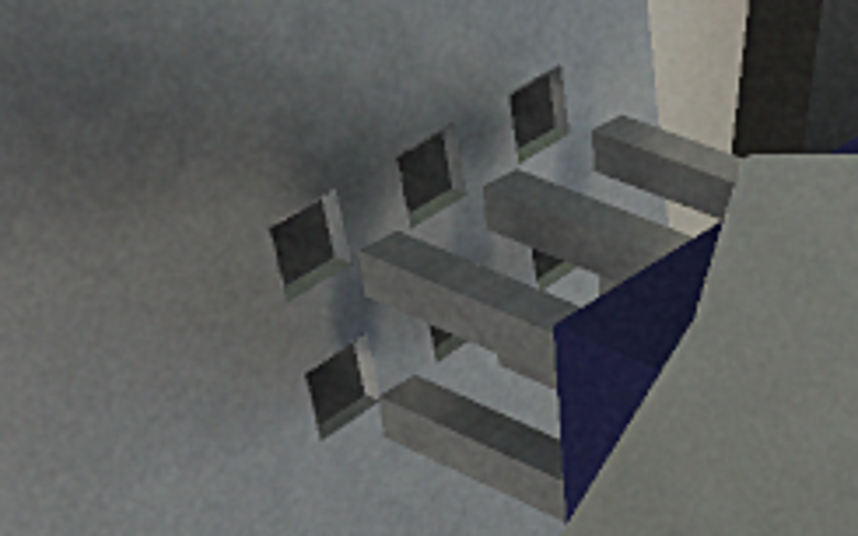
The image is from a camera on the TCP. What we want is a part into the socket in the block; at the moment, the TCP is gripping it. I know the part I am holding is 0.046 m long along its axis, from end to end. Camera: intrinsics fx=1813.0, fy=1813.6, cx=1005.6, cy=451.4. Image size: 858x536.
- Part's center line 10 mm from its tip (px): (610, 312)
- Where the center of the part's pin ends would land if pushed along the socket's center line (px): (458, 252)
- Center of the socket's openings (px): (445, 245)
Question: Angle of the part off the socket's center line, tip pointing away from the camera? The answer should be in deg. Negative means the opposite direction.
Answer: -0.8
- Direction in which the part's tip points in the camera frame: [-0.86, -0.35, 0.36]
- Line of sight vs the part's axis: 52.8°
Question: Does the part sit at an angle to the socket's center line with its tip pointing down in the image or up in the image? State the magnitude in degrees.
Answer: 2.7° up
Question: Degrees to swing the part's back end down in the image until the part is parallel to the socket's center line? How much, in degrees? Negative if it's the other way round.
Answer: -2.7
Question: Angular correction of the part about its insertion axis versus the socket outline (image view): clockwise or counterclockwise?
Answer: counterclockwise
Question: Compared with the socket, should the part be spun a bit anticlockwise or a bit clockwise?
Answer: anticlockwise
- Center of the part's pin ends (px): (507, 269)
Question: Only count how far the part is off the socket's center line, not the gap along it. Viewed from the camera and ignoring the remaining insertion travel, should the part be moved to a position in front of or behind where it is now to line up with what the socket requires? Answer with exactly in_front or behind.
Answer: in_front
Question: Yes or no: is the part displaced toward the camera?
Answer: No
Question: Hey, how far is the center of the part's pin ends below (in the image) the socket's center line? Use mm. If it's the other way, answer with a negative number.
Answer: 0
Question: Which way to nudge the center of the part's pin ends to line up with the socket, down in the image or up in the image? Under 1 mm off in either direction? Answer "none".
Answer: none
